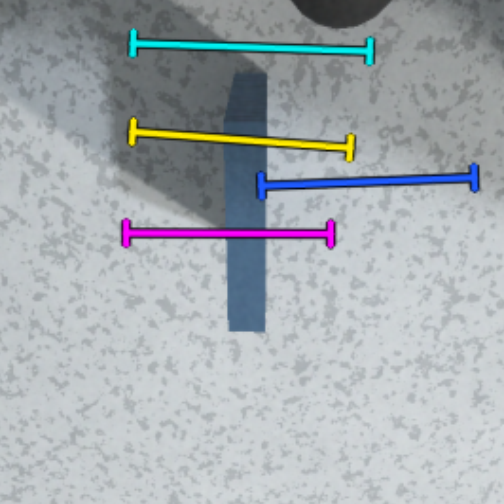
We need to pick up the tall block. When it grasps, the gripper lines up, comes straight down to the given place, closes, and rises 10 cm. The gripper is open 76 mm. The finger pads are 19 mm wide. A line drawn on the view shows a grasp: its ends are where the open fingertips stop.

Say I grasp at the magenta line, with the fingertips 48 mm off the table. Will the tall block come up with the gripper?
Yes
